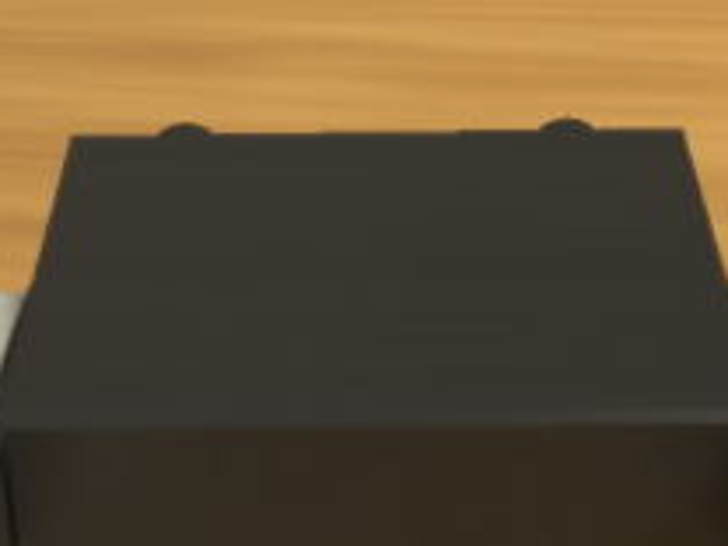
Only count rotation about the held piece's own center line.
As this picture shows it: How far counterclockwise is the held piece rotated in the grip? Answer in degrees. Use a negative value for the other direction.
0
